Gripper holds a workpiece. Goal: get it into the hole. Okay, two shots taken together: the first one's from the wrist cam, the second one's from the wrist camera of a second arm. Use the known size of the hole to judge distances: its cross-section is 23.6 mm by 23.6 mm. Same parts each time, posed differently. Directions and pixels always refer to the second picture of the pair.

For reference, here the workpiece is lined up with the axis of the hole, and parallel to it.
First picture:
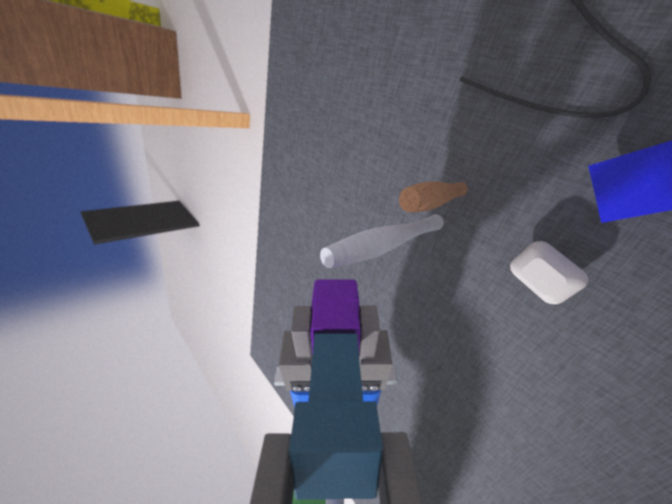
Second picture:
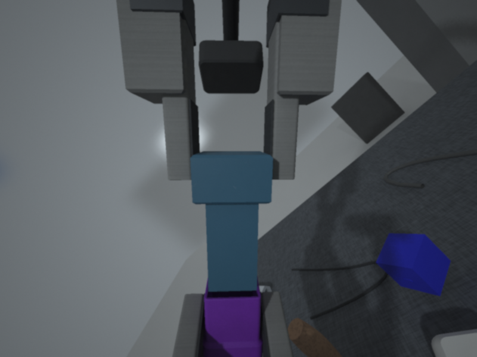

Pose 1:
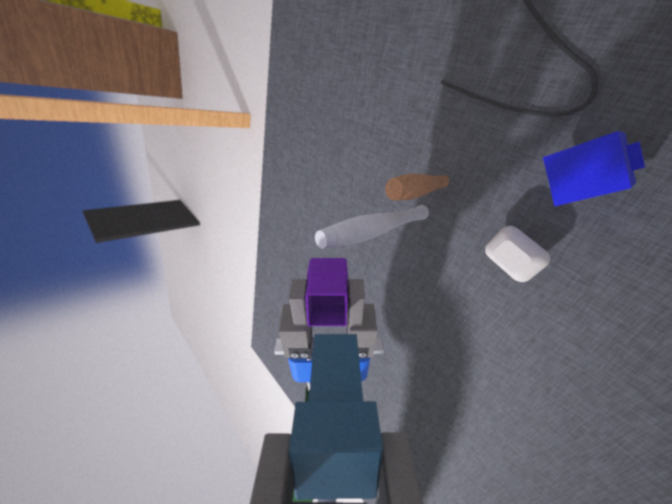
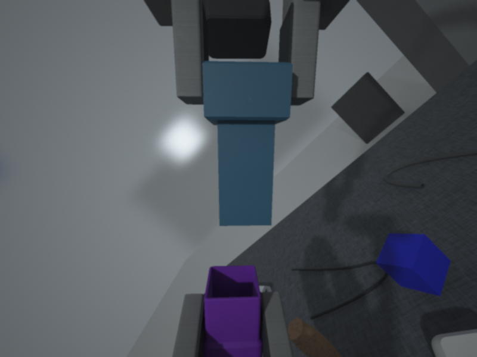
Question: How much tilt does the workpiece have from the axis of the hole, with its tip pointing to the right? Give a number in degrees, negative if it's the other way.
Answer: 0

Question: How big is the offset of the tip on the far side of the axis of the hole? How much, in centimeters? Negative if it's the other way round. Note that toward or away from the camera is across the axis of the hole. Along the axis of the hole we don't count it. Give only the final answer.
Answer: -0.02

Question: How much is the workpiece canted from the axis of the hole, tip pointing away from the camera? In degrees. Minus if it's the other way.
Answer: 0

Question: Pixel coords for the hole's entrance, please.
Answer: (232, 280)

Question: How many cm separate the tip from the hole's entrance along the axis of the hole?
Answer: 3.46 cm

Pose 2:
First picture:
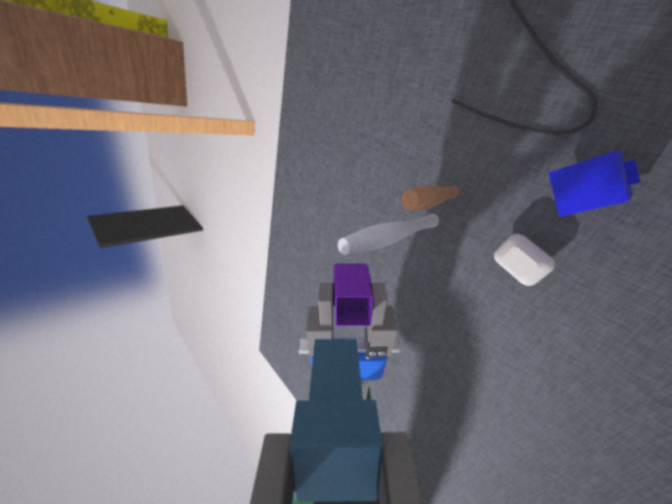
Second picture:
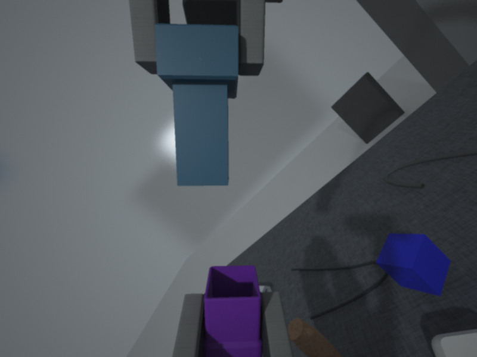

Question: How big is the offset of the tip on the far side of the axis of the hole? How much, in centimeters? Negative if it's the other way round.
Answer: 0.76

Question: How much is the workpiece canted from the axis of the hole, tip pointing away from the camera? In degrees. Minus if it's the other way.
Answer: -3

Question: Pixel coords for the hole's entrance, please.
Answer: (232, 280)

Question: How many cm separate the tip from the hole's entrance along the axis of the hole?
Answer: 4.98 cm

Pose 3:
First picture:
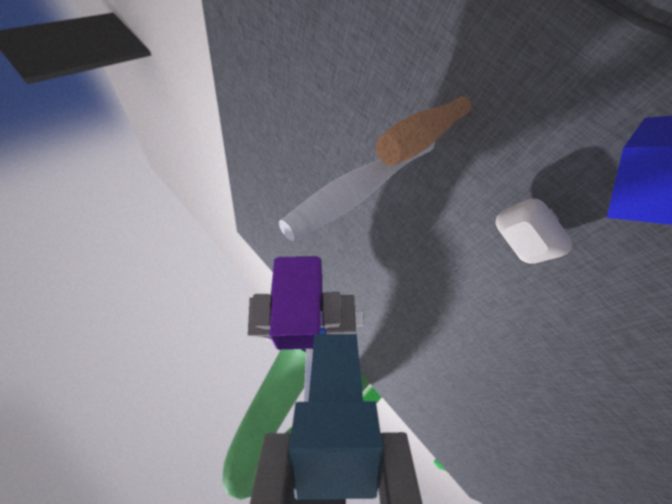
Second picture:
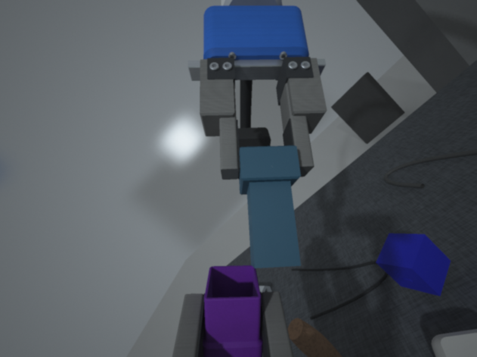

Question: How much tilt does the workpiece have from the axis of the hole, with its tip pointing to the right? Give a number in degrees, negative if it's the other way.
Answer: 5

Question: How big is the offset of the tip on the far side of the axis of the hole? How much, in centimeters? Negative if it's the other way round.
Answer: 0.56

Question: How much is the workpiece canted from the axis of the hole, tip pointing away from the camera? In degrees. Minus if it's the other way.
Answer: -29

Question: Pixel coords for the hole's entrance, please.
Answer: (232, 280)

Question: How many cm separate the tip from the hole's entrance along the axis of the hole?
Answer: 0.59 cm
